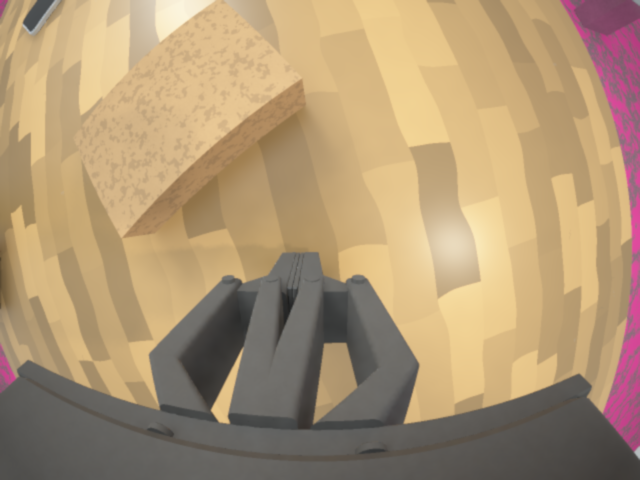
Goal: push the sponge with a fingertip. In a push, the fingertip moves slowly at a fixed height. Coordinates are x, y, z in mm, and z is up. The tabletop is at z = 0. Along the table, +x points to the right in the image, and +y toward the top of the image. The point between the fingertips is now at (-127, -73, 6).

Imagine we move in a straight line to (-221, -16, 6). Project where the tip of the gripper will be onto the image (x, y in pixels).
(132, 164)

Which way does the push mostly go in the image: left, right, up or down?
left

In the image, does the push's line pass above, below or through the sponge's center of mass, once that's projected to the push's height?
Below it

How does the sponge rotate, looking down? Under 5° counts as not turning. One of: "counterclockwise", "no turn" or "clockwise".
clockwise

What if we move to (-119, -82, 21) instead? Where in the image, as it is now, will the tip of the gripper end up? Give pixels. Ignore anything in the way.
(316, 300)

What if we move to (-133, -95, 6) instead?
(288, 315)

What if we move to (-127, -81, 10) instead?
(300, 291)
